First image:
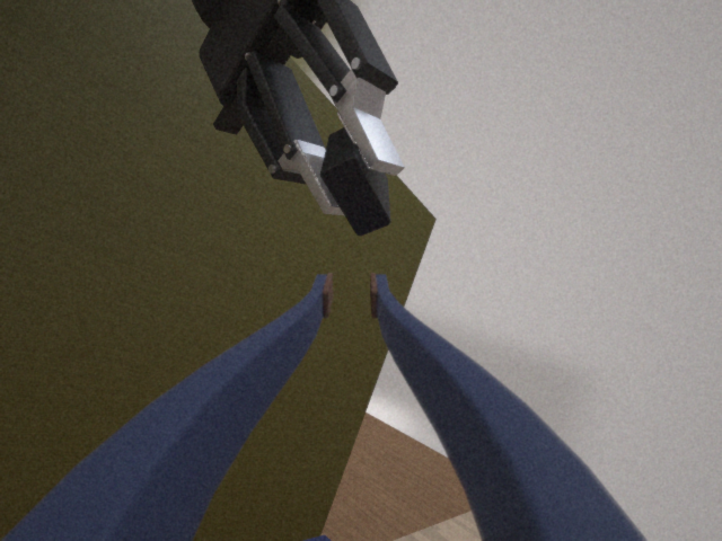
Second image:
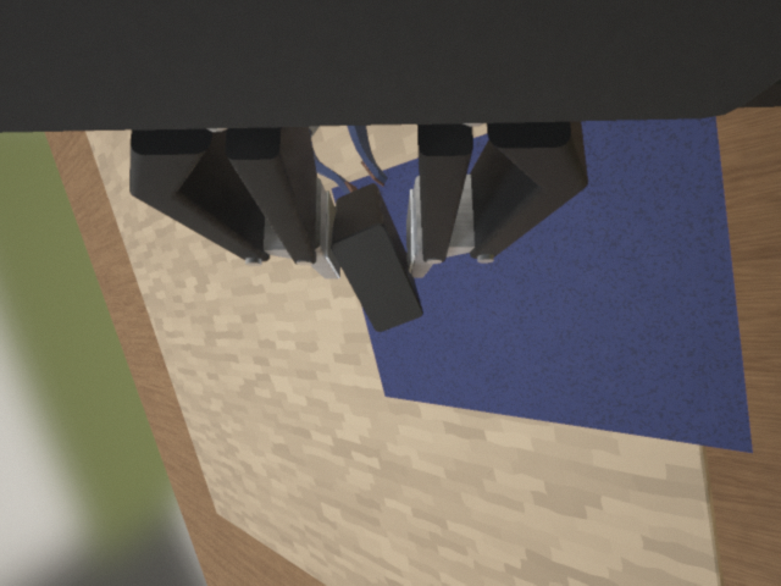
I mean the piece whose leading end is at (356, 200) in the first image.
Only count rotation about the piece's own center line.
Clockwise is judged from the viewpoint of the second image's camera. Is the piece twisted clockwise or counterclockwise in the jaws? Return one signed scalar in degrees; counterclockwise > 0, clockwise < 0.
22
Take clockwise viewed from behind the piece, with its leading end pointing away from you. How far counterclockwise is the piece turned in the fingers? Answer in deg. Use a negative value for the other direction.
22
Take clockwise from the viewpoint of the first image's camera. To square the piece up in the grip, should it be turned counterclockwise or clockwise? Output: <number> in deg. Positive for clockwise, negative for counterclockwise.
-22
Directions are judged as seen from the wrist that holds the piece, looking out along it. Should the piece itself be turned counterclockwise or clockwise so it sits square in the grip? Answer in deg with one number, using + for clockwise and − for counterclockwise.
22
